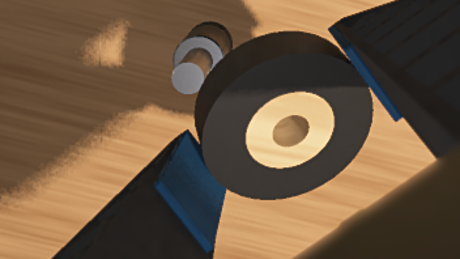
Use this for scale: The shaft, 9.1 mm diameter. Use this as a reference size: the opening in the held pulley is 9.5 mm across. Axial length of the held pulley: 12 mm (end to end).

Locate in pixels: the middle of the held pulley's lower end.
(276, 104)
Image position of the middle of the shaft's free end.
(187, 78)
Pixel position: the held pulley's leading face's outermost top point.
(285, 29)
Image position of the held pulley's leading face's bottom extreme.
(269, 169)
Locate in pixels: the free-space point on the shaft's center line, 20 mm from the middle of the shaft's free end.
(175, 97)
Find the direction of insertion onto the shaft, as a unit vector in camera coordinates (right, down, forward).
[-0.01, -0.15, 0.99]
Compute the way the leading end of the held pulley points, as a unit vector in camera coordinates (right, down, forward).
[-0.29, -0.46, 0.84]
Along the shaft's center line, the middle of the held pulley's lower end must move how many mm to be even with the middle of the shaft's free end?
10.5 mm
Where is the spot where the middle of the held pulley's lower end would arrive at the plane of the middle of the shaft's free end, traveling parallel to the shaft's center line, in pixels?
(276, 93)
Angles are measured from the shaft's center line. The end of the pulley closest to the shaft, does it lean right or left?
It leans left.
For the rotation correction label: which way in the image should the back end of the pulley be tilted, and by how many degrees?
Left, 16°
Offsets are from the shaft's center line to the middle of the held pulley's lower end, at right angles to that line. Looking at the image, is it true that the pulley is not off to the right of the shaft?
No
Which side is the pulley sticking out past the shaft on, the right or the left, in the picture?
right
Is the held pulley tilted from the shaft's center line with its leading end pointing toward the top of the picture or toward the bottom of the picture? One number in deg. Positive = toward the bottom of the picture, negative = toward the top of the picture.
-19
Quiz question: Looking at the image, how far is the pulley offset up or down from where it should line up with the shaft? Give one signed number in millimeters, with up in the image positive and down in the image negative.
-4.5 mm
